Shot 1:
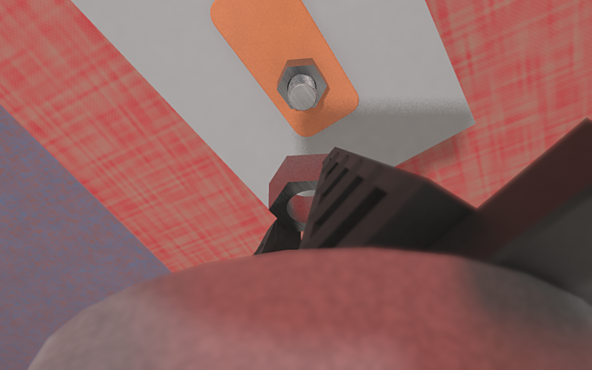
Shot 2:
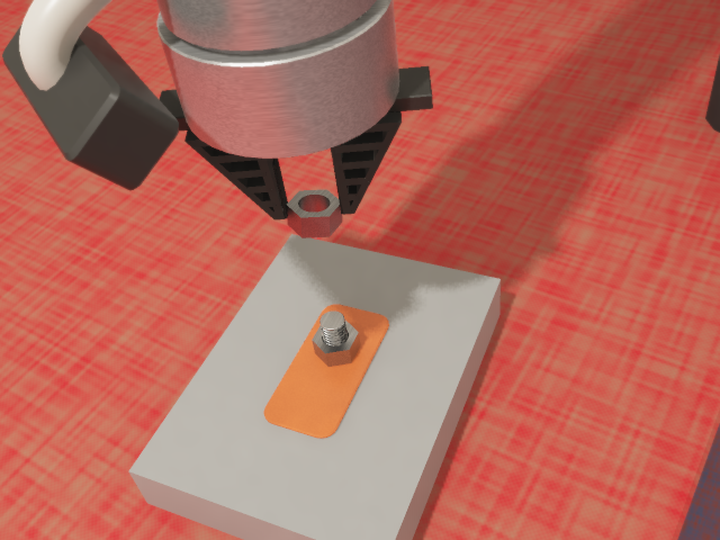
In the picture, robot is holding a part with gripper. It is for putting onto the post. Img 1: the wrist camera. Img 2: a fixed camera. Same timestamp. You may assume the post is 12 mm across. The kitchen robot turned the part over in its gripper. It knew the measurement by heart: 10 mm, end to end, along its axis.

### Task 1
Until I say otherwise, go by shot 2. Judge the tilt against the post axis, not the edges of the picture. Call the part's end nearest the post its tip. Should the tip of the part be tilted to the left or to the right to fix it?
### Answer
The tip should be tilted to the right.
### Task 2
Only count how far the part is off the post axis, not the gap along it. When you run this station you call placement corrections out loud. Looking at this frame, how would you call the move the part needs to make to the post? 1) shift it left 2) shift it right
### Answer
1
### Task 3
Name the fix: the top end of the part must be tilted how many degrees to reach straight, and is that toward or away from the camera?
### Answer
5 degrees toward the camera
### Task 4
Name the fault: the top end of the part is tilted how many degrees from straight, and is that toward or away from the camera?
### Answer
5 degrees away from the camera
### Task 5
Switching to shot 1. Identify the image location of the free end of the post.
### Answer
(302,97)
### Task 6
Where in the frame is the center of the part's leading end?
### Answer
(308,180)
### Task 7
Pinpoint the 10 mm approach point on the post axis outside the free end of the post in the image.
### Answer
(303,107)
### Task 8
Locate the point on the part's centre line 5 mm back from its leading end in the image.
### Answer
(309,193)
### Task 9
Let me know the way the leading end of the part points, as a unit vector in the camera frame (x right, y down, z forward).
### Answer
[-0.04, -0.69, 0.72]
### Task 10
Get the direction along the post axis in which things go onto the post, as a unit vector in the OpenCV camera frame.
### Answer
[-0.02, -0.59, 0.81]
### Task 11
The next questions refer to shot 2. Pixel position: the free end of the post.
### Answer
(332,319)
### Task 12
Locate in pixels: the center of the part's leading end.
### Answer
(315,224)
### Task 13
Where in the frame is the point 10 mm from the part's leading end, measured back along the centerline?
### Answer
(314,203)
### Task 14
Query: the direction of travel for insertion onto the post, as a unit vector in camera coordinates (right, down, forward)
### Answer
[0.10, 0.71, 0.70]
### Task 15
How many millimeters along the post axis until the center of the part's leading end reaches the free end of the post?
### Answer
58 mm
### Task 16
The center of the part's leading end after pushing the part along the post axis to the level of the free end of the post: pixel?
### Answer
(333,319)
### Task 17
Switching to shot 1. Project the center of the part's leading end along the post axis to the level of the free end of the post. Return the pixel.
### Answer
(301,99)
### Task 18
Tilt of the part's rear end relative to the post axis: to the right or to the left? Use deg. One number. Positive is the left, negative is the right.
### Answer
-1
